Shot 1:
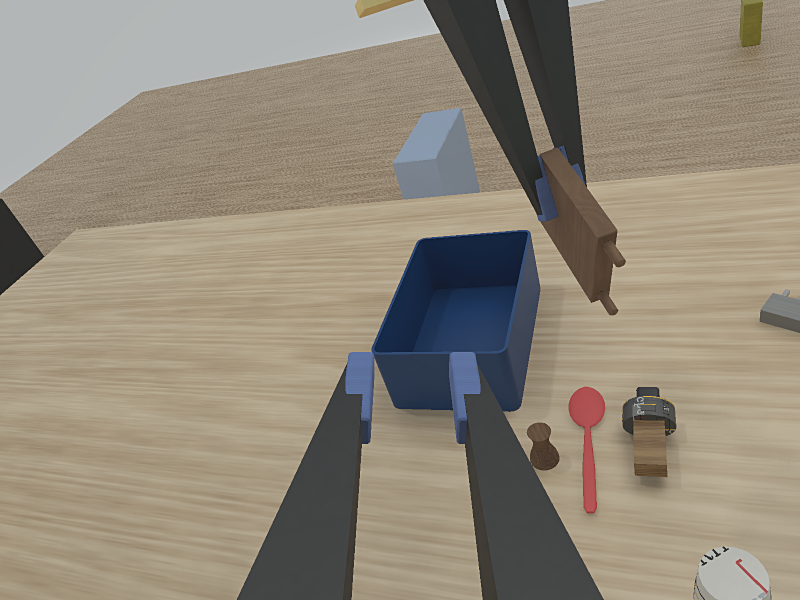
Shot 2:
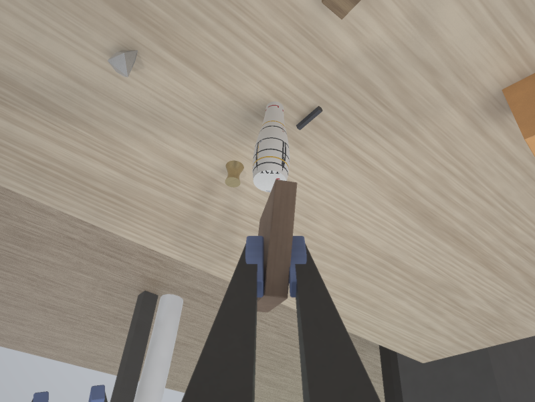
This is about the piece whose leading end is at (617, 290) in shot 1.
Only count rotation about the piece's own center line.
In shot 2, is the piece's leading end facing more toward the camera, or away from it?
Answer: away
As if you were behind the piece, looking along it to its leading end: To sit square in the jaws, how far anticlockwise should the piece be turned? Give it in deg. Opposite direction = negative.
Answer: 6
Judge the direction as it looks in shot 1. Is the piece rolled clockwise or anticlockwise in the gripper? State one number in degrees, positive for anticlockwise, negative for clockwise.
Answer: 6
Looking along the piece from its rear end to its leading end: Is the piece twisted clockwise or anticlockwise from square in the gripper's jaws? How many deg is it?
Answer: clockwise, 6°
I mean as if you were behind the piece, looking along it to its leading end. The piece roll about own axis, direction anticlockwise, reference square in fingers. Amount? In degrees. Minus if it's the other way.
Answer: -6
